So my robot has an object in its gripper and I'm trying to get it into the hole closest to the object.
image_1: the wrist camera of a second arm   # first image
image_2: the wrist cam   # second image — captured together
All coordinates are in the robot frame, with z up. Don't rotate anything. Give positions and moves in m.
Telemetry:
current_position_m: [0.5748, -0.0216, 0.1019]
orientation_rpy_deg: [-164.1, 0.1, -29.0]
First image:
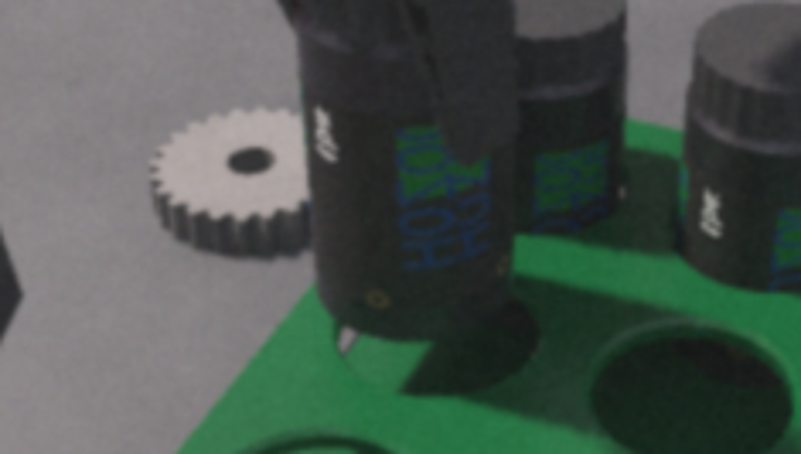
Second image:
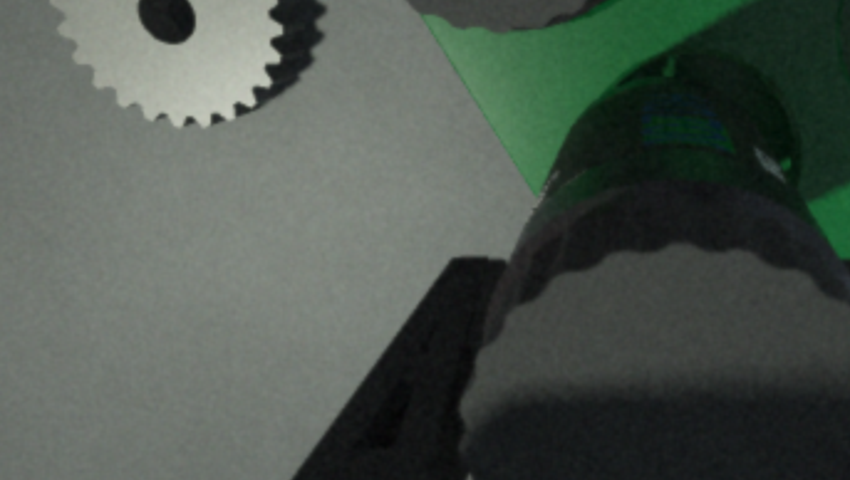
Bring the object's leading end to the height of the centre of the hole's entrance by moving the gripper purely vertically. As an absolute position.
[0.5748, -0.0216, 0.0942]
